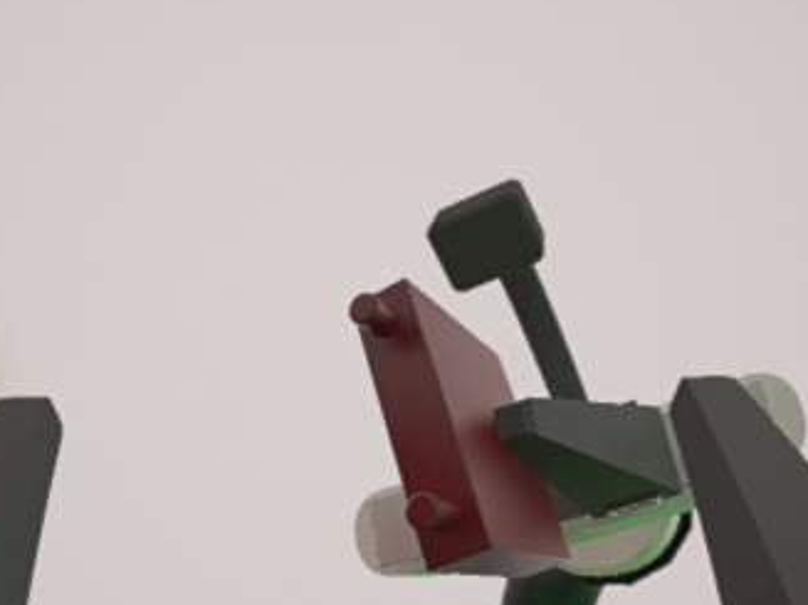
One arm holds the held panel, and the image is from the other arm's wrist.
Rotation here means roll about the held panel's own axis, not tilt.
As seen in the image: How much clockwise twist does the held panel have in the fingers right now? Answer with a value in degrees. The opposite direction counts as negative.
-7
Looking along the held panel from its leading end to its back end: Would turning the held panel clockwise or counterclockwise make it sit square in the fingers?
clockwise
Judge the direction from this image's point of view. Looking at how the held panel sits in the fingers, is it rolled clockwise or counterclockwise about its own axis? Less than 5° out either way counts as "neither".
counterclockwise
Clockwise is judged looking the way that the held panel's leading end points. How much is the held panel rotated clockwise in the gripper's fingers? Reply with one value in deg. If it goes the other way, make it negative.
7
